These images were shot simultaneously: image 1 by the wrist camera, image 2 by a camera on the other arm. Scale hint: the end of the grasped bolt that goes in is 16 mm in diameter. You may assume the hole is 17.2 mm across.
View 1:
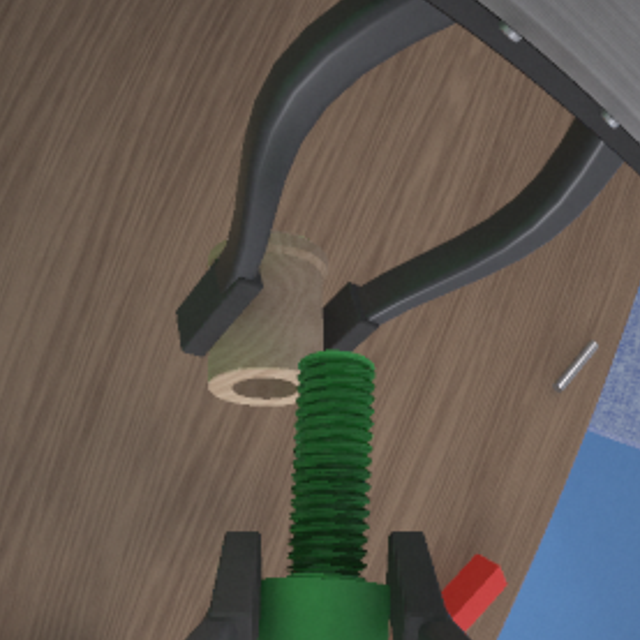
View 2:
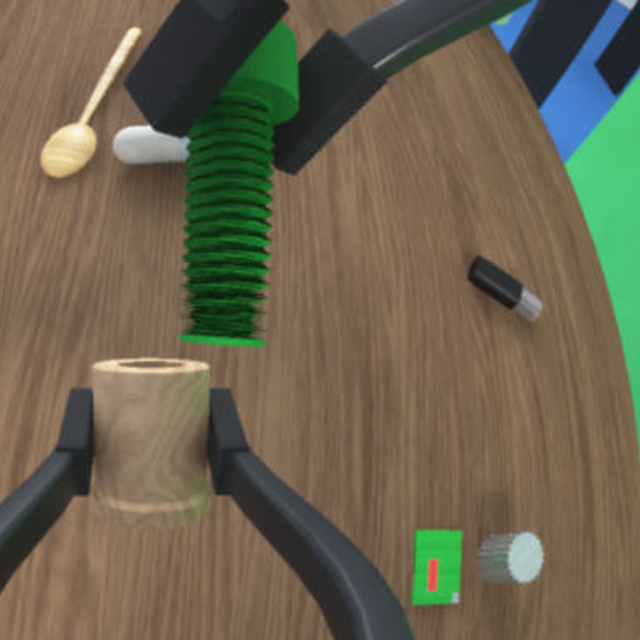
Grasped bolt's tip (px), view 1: (337, 364)
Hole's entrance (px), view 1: (265, 388)
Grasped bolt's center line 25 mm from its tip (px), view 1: (331, 484)
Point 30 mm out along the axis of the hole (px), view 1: (263, 503)
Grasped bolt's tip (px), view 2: (221, 343)
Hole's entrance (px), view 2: (151, 364)
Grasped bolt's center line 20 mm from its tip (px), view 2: (227, 230)
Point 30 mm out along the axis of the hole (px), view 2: (151, 246)
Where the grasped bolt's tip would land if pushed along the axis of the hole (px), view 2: (220, 390)
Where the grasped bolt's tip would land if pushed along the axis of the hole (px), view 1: (336, 327)
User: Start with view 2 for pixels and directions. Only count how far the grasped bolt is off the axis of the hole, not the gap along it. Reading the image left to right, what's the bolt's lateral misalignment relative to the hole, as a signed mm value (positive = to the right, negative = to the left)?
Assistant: +14.6 mm
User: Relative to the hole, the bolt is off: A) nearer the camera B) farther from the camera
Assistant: A
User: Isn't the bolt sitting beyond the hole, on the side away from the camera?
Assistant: No
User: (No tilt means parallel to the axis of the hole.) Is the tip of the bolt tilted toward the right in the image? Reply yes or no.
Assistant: no
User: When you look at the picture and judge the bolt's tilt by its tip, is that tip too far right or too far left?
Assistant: The tip is too far left.
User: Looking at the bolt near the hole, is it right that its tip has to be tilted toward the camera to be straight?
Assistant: No
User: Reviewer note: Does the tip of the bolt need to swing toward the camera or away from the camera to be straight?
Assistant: The tip needs to swing 2° away from the camera.
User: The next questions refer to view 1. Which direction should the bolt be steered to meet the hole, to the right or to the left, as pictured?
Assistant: It should be steered to the left.
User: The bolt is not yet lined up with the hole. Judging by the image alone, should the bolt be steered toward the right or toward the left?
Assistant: Toward the left
